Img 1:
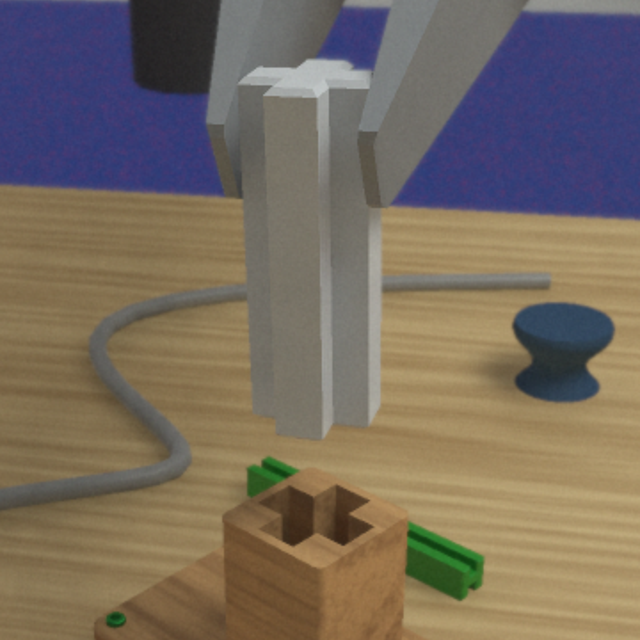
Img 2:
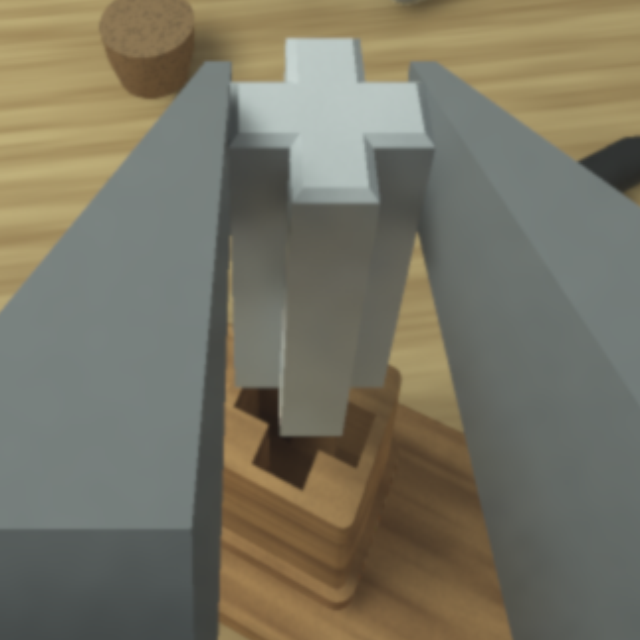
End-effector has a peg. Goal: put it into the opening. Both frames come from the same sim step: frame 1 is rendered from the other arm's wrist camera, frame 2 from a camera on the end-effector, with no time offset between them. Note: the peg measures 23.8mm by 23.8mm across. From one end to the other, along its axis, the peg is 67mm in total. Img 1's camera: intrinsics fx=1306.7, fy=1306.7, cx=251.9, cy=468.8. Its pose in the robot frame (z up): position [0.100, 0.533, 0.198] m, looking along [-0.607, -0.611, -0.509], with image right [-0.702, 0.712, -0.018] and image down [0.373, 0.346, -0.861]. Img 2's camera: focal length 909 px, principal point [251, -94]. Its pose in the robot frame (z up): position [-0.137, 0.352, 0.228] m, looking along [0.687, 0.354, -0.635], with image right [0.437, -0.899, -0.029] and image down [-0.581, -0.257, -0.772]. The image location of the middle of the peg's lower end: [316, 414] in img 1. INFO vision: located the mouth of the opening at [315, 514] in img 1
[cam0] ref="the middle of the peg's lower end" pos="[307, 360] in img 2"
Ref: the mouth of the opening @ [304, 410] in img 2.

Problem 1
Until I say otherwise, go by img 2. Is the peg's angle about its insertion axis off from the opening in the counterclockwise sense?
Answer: Yes.

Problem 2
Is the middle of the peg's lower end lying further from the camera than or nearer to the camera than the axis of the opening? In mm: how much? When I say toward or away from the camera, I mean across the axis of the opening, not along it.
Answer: nearer, 1.2 mm

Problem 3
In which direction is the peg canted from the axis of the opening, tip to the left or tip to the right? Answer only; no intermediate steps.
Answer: left

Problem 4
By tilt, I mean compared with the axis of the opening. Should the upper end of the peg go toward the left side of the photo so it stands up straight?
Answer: Yes

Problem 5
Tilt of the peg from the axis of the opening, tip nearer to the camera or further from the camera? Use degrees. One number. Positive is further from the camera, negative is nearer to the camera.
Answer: 1
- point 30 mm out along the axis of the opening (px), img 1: [316, 386]
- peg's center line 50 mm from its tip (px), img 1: [311, 170]
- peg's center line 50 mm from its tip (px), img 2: [322, 190]
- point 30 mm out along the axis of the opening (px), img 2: [305, 332]
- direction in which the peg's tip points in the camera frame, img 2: [0.00, 0.77, 0.64]
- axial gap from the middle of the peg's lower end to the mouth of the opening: 22.9 mm
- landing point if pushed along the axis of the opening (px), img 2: [306, 417]
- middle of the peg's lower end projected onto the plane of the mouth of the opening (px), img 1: [315, 511]
